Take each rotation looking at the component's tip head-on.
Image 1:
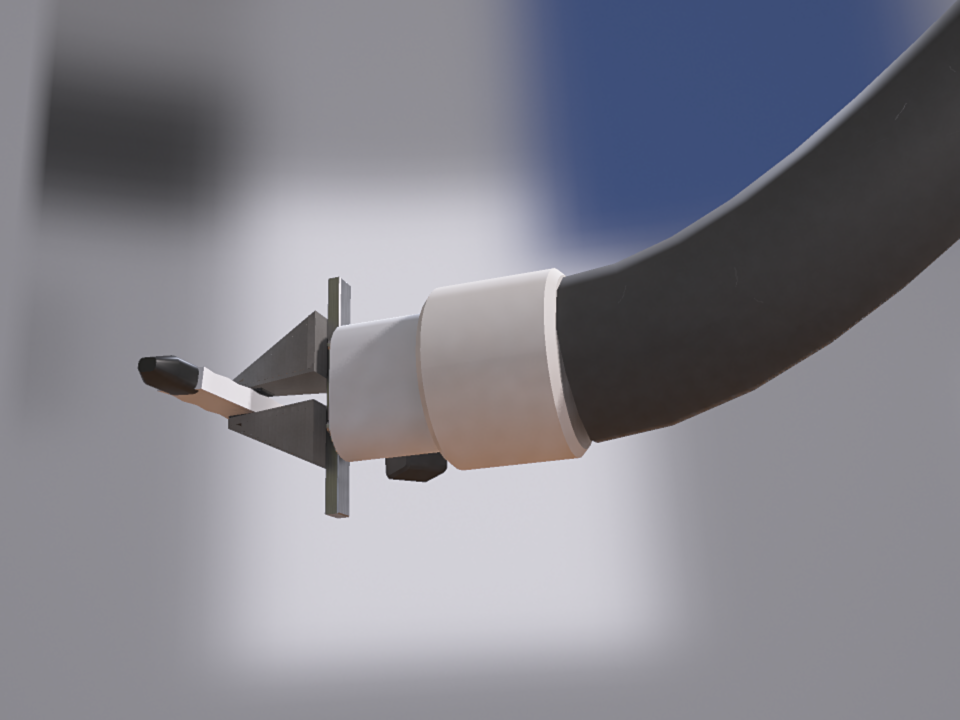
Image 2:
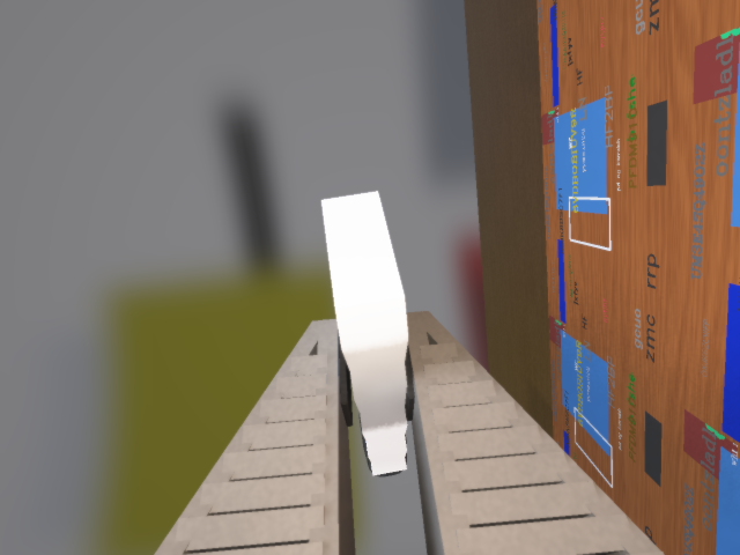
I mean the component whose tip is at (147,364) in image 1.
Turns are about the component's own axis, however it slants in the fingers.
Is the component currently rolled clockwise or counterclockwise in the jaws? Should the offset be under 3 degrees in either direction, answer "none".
Clockwise
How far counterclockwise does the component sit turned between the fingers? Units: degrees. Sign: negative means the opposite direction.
-5
